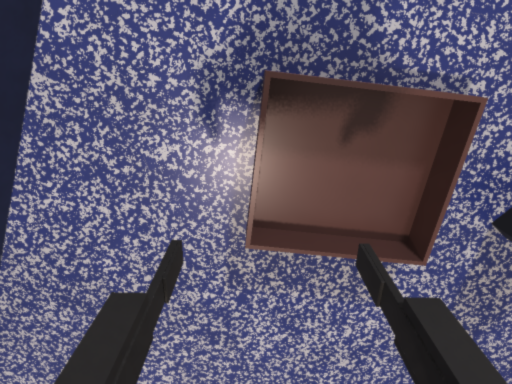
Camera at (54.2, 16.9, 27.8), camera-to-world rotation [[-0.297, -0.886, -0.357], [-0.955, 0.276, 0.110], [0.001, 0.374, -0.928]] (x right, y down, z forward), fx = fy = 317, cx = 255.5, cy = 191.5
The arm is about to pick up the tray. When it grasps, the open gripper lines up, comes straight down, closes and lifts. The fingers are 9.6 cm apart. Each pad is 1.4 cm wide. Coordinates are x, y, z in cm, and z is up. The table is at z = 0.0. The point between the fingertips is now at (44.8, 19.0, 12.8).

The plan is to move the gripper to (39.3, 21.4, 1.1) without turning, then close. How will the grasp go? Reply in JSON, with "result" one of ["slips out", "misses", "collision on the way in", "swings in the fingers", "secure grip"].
{"result": "collision on the way in"}

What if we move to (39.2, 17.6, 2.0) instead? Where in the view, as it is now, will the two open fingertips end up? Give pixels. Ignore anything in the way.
(244, 232) and (348, 234)

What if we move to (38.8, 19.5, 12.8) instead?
(212, 331) and (367, 334)

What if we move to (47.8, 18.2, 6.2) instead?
(197, 161) and (333, 164)

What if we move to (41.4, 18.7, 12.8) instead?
(209, 296) and (372, 299)
